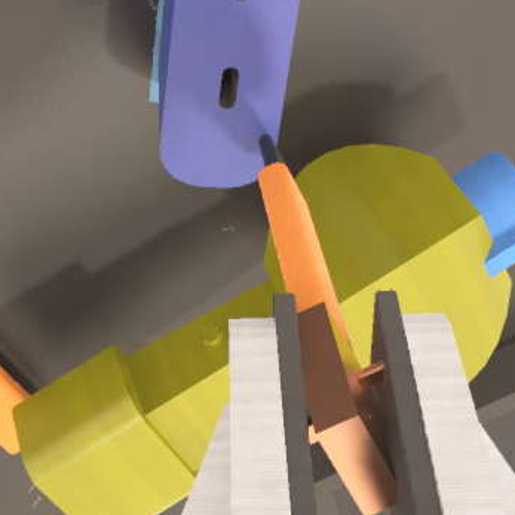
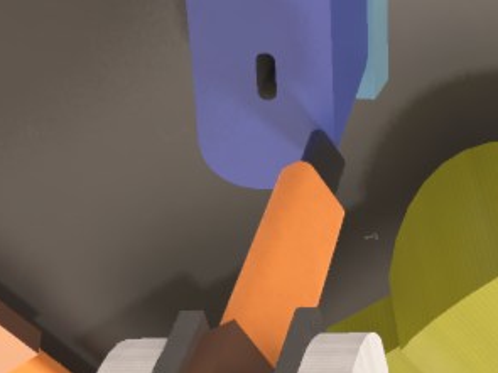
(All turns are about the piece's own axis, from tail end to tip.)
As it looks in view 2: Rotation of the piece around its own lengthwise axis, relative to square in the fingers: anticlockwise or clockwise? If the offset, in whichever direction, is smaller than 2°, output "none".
anticlockwise
